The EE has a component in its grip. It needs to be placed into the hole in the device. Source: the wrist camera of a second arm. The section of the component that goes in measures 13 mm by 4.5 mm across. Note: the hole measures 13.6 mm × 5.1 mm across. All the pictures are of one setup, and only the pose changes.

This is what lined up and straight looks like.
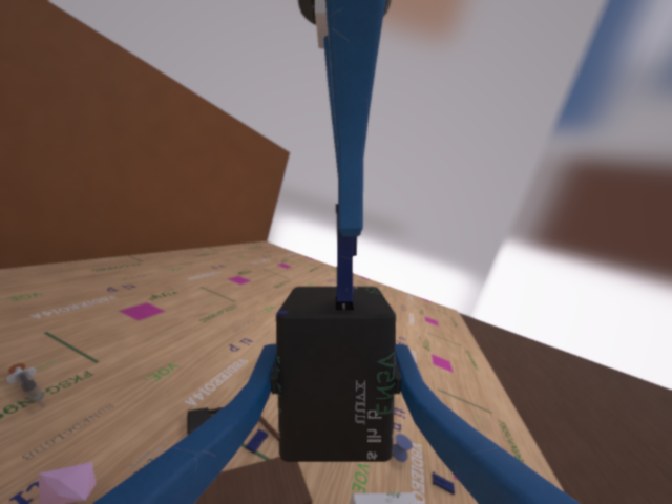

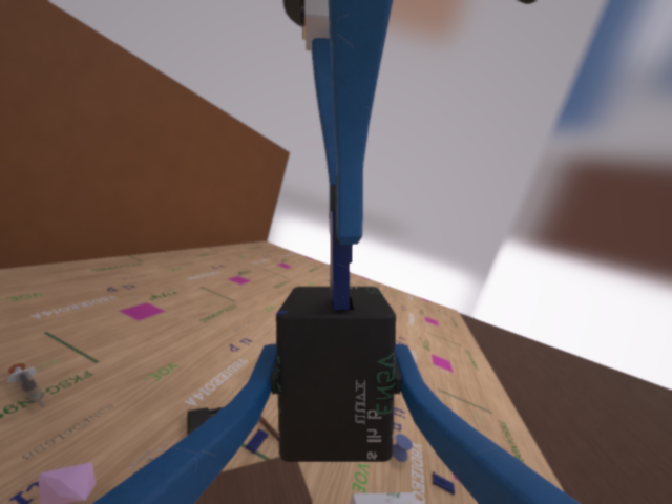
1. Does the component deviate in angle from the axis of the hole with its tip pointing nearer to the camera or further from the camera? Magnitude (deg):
1° further

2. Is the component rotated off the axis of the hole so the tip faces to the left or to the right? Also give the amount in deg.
0°

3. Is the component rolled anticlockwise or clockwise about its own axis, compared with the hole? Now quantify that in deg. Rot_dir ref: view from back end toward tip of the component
6° anticlockwise

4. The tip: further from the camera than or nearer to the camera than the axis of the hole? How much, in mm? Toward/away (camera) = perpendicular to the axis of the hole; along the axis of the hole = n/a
1.1 mm nearer

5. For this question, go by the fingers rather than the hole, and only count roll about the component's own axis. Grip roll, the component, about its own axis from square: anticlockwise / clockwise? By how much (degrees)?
0°
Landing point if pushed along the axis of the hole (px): [338, 303]
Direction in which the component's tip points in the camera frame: [0.00, 0.99, 0.11]

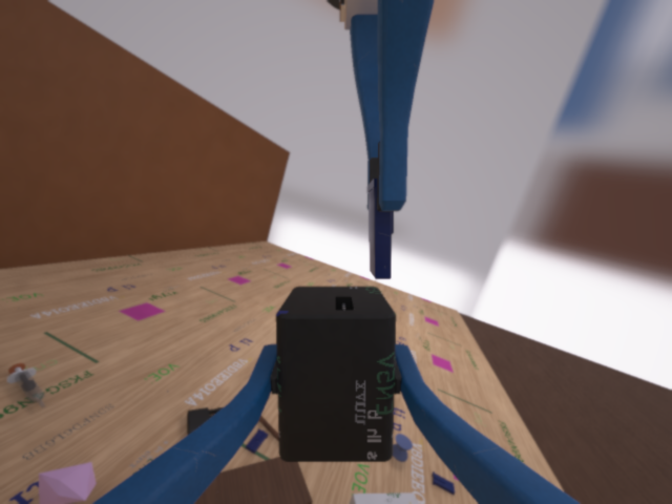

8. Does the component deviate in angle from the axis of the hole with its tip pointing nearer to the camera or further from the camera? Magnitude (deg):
0°

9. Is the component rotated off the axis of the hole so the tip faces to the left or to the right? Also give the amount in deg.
1° right

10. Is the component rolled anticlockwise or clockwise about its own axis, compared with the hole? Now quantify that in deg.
0°

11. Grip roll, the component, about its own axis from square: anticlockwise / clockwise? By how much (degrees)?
0°
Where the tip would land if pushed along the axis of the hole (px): [379, 303]
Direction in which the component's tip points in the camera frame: [0.02, 0.99, 0.10]

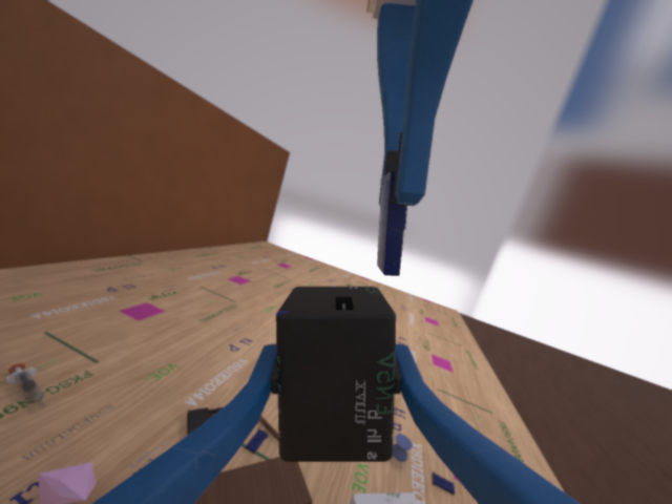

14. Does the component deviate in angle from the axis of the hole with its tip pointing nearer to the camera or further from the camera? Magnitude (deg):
3° further

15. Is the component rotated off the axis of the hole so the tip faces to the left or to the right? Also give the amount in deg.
3° left

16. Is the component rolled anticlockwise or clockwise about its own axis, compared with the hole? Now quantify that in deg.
0°

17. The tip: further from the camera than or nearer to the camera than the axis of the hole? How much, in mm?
0.5 mm nearer

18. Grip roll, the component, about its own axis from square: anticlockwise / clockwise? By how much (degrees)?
0°
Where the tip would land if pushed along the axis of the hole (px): [386, 304]
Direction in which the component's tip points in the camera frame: [-0.04, 0.99, 0.15]

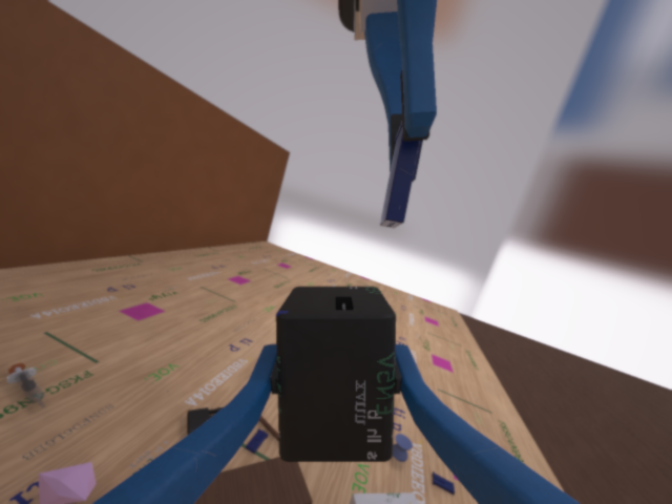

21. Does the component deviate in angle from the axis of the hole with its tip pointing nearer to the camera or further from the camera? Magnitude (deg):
7° nearer

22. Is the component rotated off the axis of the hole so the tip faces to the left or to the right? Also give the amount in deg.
10° left

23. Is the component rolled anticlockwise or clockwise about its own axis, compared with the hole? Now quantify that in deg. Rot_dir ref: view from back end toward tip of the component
3° clockwise

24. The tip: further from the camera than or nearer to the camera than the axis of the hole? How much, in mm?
5.4 mm nearer

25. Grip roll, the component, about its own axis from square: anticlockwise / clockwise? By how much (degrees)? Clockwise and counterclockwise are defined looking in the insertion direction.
2° anticlockwise
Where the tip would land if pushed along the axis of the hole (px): [388, 310]
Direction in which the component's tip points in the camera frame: [-0.19, 0.98, 0.00]

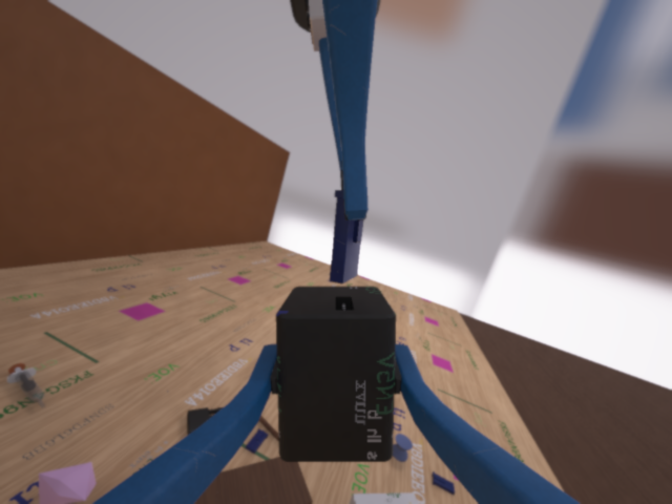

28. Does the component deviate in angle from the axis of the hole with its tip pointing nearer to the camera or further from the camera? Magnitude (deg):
3° further

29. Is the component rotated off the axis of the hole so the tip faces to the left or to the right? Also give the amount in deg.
5° left

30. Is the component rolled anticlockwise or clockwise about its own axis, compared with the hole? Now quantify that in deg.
24° clockwise

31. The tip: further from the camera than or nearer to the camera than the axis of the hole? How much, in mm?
5.0 mm further

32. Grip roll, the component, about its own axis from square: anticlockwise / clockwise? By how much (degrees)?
24° clockwise
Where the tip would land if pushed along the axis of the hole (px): [344, 298]
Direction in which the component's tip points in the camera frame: [-0.09, 0.98, 0.15]

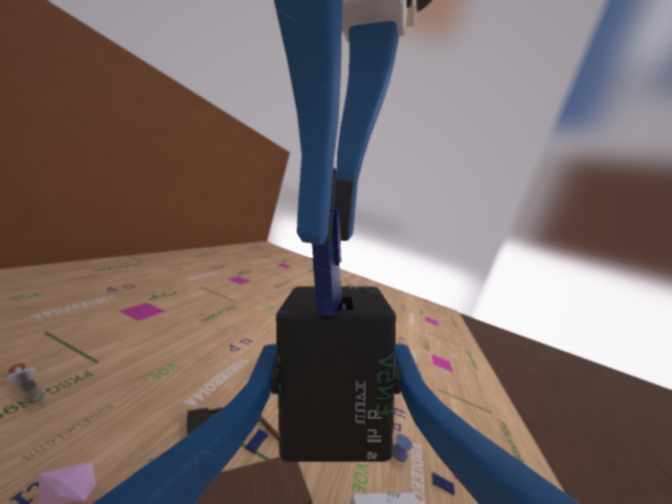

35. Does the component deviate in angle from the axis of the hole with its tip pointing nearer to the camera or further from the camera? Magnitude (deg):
2° further

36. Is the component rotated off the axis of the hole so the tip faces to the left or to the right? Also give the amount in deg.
3° right

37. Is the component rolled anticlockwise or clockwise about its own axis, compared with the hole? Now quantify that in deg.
11° clockwise

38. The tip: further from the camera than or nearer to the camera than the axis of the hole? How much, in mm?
6.0 mm nearer

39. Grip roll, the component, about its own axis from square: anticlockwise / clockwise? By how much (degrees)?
6° anticlockwise
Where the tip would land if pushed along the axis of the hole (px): [330, 309]
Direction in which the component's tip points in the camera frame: [0.06, 0.99, 0.14]

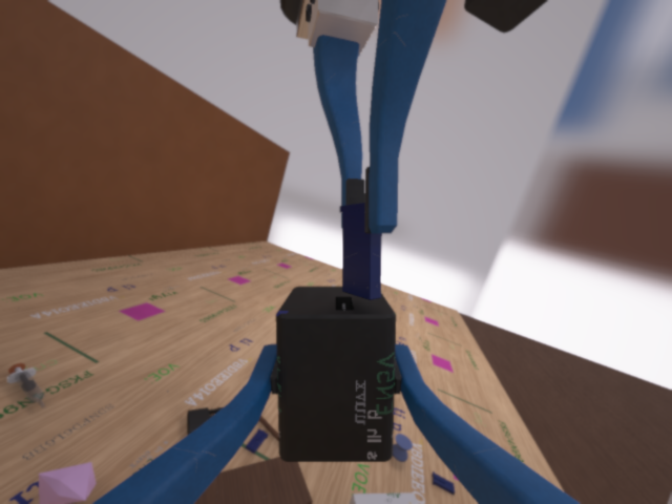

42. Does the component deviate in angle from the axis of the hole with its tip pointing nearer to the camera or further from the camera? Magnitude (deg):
2° nearer

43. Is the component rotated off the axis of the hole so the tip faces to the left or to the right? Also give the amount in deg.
0°

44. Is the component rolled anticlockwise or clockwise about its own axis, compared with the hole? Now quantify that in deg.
35° anticlockwise

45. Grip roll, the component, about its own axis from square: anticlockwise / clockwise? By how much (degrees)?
18° anticlockwise
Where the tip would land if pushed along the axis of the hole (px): [360, 302]
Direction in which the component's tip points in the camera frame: [0.00, 1.00, 0.07]
